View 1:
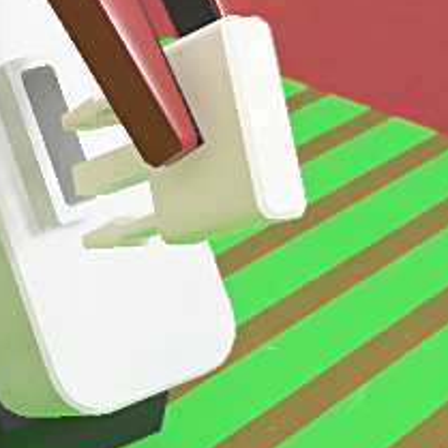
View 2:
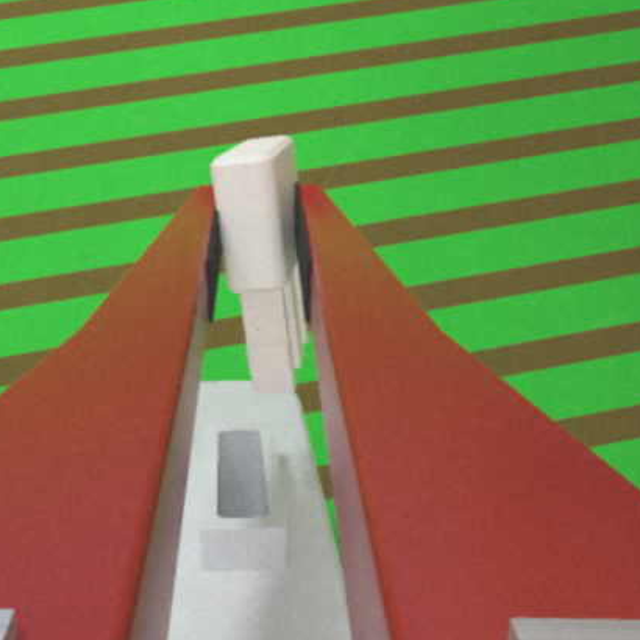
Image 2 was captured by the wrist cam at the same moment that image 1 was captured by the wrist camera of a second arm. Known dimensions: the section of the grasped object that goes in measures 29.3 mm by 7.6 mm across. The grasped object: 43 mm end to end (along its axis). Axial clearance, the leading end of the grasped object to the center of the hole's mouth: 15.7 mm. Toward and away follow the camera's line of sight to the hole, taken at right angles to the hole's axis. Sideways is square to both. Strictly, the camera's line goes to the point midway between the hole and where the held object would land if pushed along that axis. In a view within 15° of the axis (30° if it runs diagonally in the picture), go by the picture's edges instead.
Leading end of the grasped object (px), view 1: (87,181)
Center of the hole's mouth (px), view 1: (59,134)
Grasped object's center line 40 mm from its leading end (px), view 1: (254,119)
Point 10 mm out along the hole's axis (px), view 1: (86,121)
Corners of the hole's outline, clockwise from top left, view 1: (18,71), (52,62), (100,197), (66,208)
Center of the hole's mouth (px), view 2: (240,469)
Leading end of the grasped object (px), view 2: (283,363)
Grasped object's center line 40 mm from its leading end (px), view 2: (256,160)
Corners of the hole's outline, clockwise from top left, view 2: (217,430), (259,429), (269,517), (216,518)
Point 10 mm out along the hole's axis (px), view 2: (240,419)
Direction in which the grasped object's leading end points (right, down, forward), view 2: [0.14, 0.96, 0.22]
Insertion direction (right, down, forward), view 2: [0.02, 0.97, 0.23]
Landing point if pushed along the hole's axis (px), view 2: (283,437)
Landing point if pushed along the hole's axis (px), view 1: (44,198)
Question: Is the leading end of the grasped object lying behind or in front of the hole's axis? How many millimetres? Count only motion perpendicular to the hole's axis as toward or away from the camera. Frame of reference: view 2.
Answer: Behind, 12 mm
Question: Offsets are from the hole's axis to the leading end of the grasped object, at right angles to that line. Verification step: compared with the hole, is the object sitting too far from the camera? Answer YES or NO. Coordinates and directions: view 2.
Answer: YES
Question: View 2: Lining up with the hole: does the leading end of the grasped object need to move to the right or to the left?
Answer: Left
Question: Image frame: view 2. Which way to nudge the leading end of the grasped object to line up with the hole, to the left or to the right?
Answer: Left
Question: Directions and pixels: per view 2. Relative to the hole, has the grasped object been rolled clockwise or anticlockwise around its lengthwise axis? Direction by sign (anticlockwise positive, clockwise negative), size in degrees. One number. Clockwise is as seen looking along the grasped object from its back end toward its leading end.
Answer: -12
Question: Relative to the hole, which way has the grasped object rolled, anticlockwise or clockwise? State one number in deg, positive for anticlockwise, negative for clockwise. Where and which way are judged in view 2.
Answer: -12
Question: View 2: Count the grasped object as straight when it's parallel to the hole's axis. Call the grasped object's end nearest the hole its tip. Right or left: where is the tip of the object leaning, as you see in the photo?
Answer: right
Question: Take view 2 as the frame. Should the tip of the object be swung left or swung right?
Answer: It should be swung left.
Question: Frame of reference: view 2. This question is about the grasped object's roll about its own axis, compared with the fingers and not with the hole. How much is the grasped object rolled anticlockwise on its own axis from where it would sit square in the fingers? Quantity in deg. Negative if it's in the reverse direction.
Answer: -9
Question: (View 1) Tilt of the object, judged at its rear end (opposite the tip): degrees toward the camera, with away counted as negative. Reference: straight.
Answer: -7°
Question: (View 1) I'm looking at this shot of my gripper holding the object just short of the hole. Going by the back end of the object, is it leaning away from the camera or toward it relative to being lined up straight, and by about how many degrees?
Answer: Away from the camera, 7°
